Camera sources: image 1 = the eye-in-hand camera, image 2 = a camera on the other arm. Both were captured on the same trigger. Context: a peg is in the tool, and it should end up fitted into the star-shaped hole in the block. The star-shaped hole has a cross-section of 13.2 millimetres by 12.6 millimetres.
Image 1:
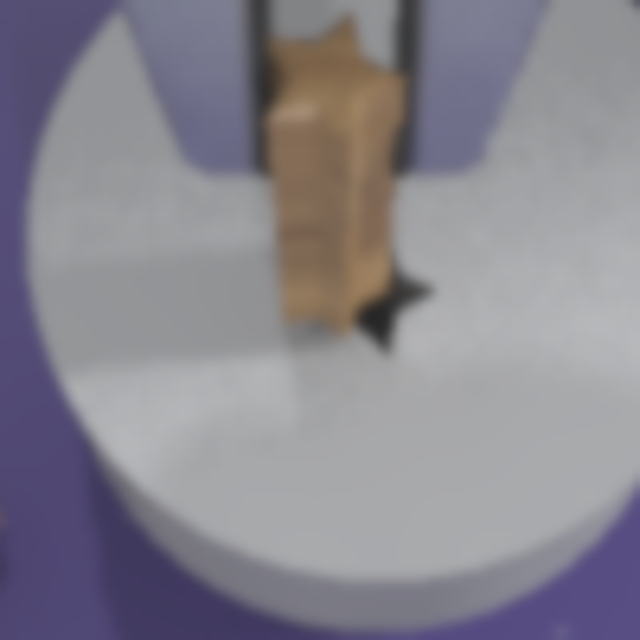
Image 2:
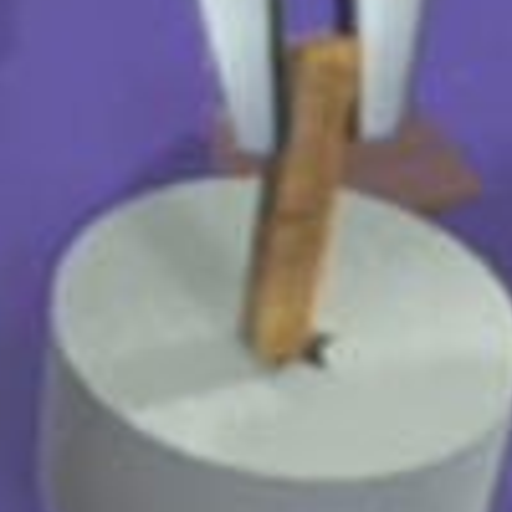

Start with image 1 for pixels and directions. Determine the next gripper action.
Move the peg 3.6 mm right. Then slide it straight in.
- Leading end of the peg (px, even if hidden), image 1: [329, 291]
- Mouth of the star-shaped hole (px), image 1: [367, 291]
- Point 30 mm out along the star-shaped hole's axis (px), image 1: [373, 178]
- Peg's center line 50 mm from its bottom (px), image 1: [328, 78]
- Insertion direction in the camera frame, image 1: [0.00, 0.15, 0.99]
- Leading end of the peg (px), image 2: [273, 346]
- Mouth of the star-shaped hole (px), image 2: [295, 343]
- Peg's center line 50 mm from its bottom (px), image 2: [324, 47]
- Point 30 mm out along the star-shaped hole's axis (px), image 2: [326, 171]
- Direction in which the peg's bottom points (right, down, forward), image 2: [-0.10, 0.78, 0.62]
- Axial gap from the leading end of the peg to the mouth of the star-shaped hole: 0.2 mm
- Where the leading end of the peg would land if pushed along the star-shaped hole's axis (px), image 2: [273, 347]
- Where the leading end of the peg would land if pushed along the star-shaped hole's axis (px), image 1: [329, 292]
